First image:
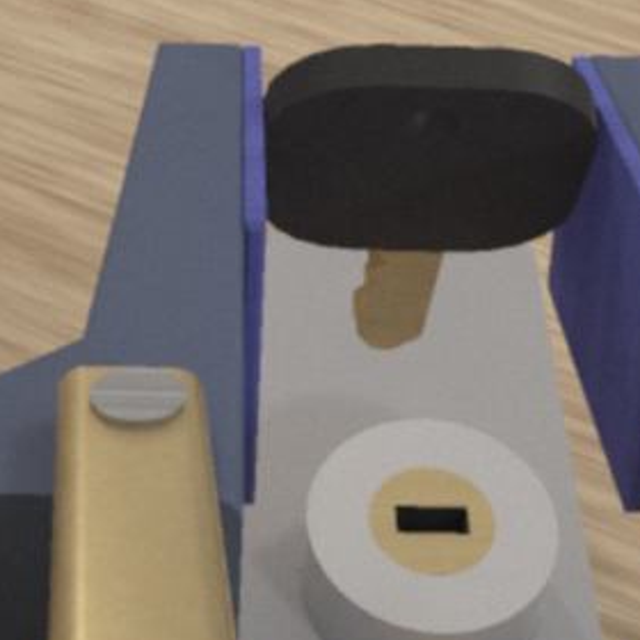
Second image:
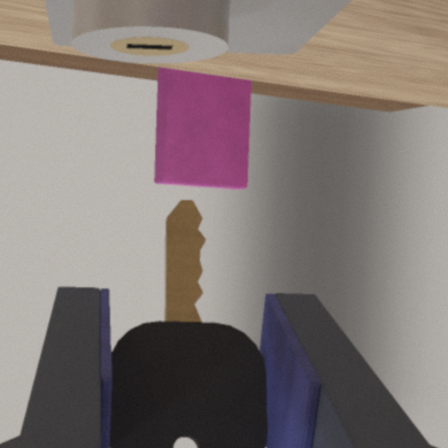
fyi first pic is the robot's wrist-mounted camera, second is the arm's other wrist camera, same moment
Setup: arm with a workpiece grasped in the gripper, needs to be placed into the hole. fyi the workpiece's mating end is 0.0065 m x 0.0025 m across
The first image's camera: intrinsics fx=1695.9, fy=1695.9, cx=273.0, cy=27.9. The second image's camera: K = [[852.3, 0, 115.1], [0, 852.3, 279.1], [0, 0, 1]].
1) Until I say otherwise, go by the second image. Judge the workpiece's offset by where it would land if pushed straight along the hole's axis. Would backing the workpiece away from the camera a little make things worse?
Yes

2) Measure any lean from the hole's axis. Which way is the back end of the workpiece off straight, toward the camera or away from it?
Toward the camera, by 17°.

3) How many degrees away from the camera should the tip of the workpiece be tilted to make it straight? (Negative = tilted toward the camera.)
-17°

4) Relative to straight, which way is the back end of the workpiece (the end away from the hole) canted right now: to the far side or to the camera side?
Camera side

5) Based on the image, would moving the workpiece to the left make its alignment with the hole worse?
No

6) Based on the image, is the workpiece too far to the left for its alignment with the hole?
No
